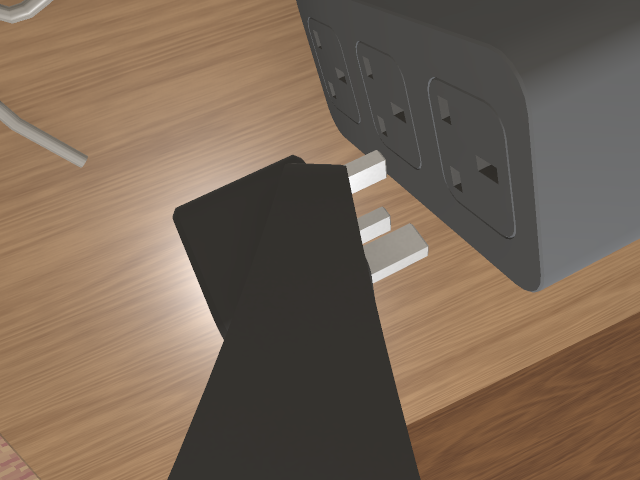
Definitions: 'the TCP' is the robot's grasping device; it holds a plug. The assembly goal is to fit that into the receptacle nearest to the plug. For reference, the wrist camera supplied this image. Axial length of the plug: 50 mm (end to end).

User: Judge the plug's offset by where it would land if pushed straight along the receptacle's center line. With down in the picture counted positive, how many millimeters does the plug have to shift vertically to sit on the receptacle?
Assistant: -6.2 mm
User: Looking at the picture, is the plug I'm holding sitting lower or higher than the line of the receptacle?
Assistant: lower
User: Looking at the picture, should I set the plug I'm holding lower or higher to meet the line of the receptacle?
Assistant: higher
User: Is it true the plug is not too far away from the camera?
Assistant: Yes
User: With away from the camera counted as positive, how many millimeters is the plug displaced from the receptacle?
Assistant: -4.8 mm
